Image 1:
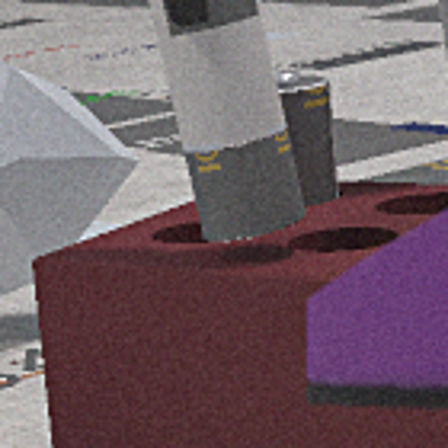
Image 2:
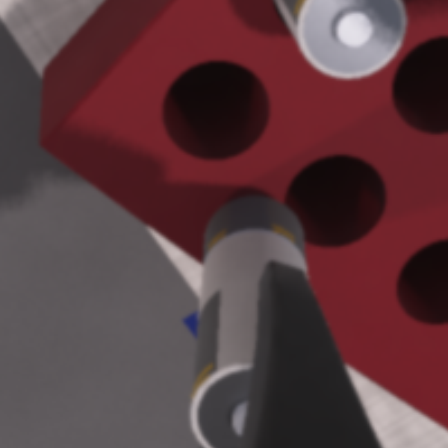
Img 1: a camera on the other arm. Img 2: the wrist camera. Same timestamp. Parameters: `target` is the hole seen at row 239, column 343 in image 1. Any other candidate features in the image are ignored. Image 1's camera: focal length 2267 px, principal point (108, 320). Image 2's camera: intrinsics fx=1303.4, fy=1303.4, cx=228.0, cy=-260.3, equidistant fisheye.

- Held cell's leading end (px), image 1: (255, 228)
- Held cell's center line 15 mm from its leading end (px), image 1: (231, 121)
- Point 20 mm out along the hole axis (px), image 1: (333, 96)
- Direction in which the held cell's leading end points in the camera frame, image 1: [0.23, 0.95, 0.19]
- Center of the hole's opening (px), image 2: (335, 202)
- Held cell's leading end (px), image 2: (254, 239)
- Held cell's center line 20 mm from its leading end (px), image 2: (254, 299)
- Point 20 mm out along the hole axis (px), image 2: (364, 263)
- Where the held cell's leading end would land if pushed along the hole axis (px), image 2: (250, 228)
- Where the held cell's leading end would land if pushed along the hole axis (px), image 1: (257, 254)
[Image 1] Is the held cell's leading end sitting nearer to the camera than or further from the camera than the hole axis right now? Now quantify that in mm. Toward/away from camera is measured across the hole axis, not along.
Nearer, 5.3 mm
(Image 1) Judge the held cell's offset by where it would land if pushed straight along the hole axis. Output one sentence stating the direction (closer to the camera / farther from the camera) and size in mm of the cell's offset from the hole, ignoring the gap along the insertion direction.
The cell is 5.3 mm closer to the camera.
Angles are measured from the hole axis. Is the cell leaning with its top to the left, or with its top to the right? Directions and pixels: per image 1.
Top to the left
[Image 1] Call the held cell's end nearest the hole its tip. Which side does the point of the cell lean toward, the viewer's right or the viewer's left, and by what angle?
The viewer's right, 7.9°
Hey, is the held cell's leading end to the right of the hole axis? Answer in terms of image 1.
No
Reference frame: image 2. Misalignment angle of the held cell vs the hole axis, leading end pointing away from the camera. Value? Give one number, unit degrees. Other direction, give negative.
5.4
